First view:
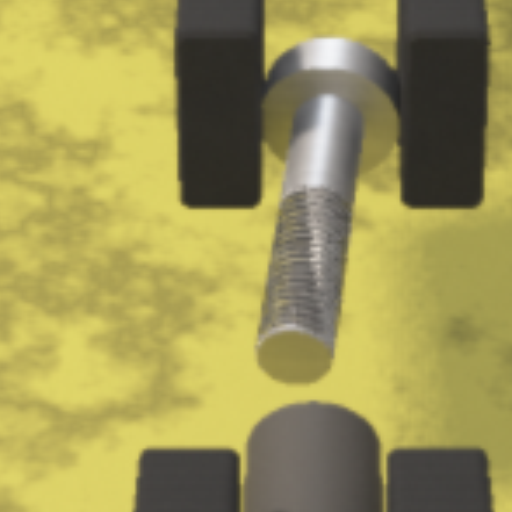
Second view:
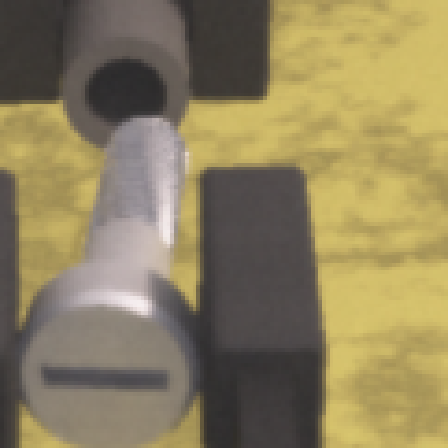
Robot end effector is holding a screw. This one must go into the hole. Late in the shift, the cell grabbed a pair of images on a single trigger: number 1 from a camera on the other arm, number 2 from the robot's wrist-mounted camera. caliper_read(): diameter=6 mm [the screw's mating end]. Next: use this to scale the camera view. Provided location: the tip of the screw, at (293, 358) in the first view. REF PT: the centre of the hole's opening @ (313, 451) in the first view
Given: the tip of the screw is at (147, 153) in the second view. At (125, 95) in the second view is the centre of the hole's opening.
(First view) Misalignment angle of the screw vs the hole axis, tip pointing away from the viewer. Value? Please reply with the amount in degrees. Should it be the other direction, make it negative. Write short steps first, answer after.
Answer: Tip at (293, 358)
30 mm back along its center line: (331, 109)
If it were straight, that would be at (295, 114)
The difference has a component of 6.5 px toward the viewer
At about 9.91 px/mm, that's 6.5 / 9.91 = 0.7 mm
Its tail end leans asin(0.7 / 30) = 1° that way, so its tip points away from the viewer
=> 1

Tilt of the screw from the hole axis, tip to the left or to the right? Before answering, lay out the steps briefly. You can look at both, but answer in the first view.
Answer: Tip at (293, 358)
30 mm back along its center line: (331, 109)
If it were straight, that would be at (295, 114)
The difference has a component of 35.4 px to the right
At about 12.25 px/mm, that's 35.4 / 12.25 = 2.9 mm
Its tail end leans asin(2.9 / 30) = 6° that way, so its tip points to the left
=> Left
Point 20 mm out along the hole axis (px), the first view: (313, 269)
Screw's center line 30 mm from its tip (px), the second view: (109, 357)
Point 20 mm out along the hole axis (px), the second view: (129, 219)
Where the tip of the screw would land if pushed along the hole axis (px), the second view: (145, 95)
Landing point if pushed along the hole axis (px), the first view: (293, 451)

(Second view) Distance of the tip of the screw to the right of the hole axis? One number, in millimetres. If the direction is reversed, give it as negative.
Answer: 1.4

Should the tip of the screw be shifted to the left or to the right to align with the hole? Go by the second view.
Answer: Left
